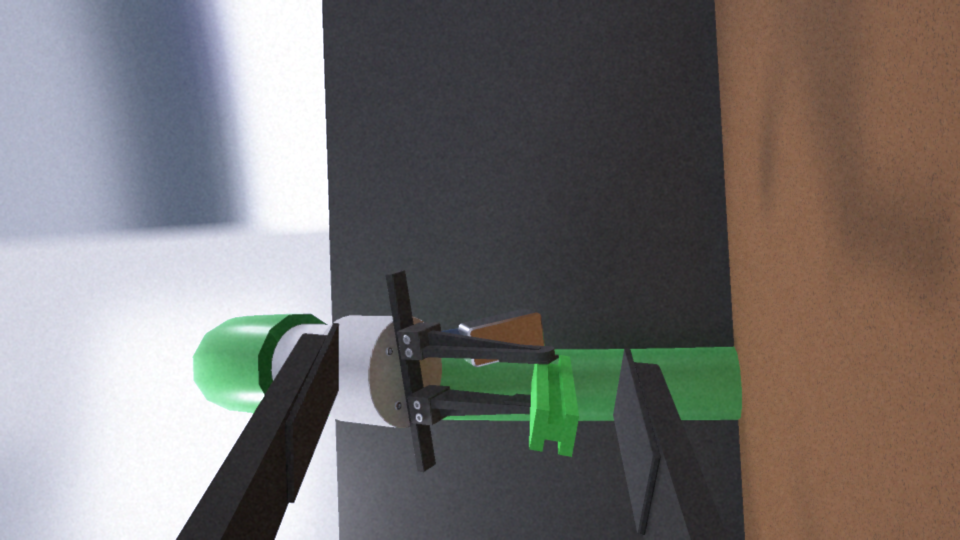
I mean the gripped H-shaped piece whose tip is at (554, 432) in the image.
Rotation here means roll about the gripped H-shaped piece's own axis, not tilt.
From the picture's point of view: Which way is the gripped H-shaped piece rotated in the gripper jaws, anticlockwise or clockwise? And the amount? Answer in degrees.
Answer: 16.9° clockwise
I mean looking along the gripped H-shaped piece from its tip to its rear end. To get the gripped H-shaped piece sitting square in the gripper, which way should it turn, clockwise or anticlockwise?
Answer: anticlockwise
